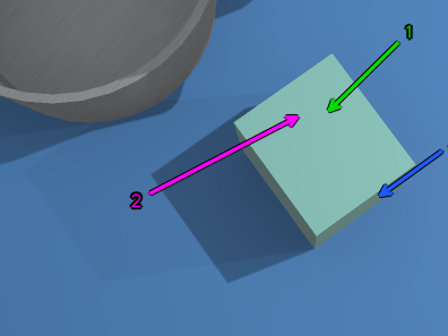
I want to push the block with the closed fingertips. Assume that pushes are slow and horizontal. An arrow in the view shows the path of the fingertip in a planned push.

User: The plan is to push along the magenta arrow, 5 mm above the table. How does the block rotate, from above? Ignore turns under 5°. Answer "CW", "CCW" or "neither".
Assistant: CW

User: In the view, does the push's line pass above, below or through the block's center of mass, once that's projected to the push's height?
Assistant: Above it

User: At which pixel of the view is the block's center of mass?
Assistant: [322, 156]

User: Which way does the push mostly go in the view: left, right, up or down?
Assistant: right
